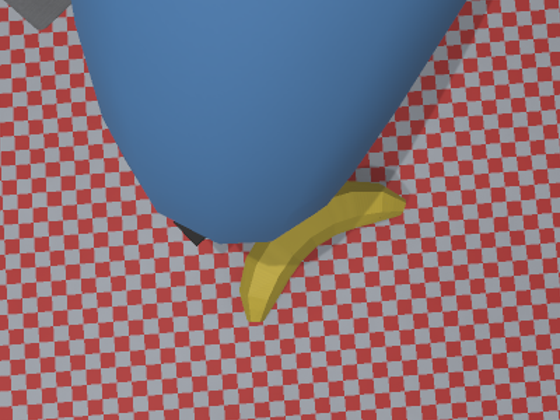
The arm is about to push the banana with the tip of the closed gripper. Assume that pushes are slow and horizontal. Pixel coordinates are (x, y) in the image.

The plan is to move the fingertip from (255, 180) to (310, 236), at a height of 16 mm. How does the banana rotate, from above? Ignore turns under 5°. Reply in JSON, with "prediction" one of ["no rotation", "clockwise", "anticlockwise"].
{"prediction": "no rotation"}
